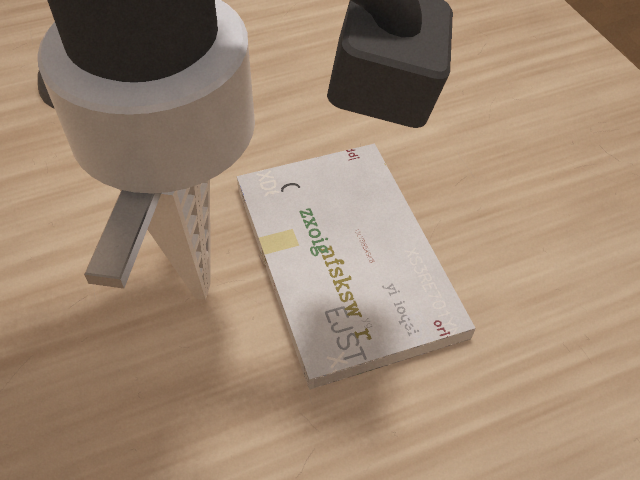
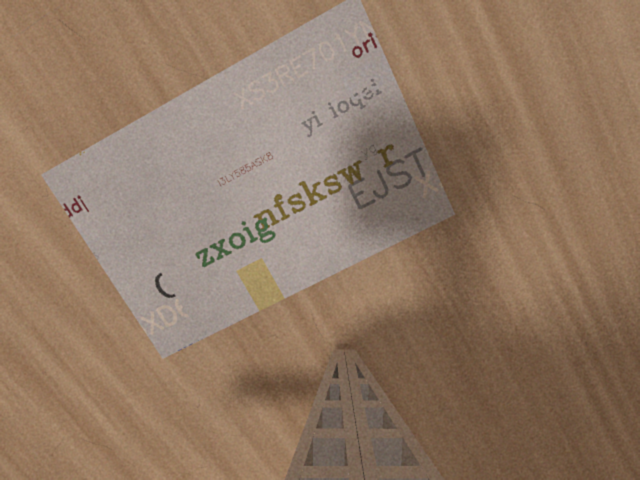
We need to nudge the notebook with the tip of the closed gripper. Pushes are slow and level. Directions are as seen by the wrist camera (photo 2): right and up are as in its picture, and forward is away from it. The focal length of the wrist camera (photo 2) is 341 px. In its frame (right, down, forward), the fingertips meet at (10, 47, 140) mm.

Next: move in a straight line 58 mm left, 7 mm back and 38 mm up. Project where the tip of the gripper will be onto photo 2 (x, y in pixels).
(196, 264)

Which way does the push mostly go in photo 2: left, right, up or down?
left

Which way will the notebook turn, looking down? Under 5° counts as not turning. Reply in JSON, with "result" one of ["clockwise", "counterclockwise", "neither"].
{"result": "clockwise"}

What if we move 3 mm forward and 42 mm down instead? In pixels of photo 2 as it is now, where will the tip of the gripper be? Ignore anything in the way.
(343, 452)

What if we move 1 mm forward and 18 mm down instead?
(343, 398)

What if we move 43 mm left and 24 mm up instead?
(239, 297)
